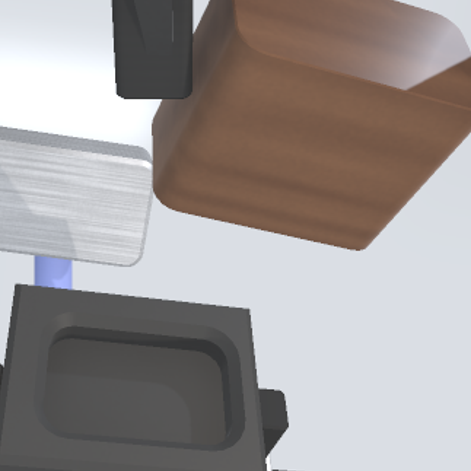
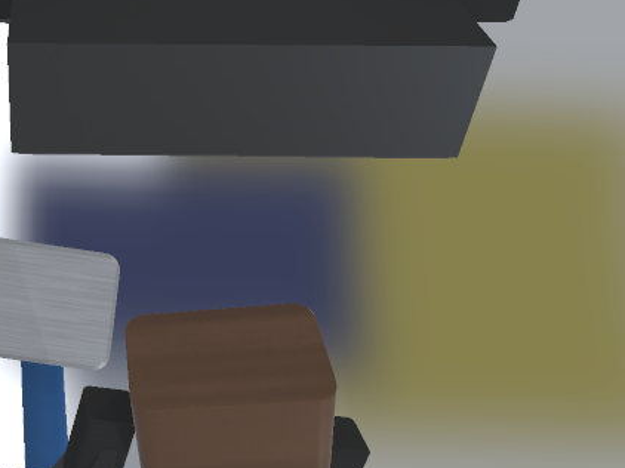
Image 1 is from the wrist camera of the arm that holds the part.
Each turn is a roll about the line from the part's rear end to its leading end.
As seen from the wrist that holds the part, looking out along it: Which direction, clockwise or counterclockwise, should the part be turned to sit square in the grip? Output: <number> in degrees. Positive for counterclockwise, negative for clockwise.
-2
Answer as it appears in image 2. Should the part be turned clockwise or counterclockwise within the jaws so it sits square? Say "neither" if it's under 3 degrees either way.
neither
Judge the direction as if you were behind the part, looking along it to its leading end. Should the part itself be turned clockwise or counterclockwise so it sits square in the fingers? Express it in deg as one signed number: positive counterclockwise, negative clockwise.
-2
